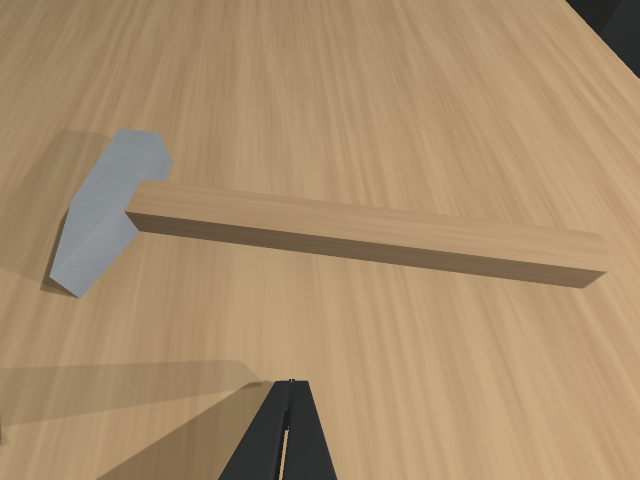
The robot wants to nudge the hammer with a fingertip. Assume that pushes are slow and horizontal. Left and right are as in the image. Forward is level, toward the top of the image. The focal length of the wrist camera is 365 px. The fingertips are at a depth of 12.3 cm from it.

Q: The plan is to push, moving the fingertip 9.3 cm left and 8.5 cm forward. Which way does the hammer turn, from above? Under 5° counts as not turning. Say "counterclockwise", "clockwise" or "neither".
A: clockwise

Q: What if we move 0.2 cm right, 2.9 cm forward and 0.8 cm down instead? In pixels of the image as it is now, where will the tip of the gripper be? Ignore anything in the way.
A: (300, 314)

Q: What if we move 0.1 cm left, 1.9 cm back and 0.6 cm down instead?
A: (288, 456)

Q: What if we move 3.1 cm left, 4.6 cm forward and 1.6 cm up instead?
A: (208, 247)

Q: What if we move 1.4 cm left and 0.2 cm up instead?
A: (249, 387)

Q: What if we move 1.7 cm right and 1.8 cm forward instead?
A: (341, 334)
